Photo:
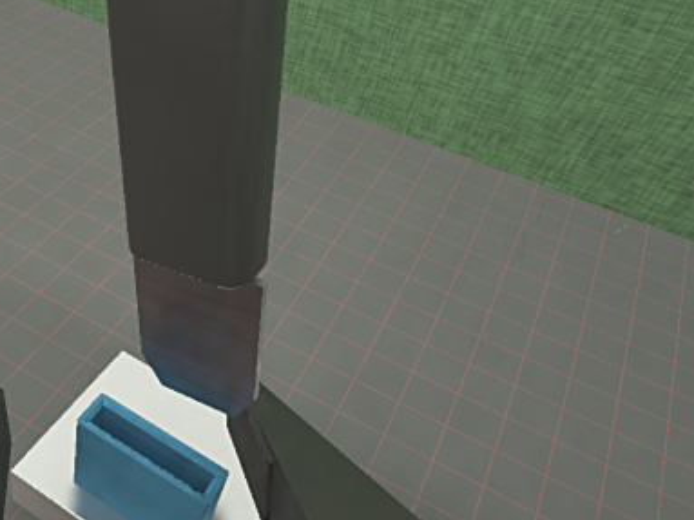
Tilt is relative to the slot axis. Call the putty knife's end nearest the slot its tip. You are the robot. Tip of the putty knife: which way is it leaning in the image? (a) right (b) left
a
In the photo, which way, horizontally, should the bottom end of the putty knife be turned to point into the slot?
Left
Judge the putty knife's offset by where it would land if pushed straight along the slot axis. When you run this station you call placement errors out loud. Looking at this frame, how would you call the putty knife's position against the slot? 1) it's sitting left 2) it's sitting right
2
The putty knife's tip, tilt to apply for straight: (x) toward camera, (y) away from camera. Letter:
y
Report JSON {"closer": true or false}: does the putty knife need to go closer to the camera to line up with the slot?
{"closer": true}
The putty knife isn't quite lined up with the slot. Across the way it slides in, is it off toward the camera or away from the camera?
away
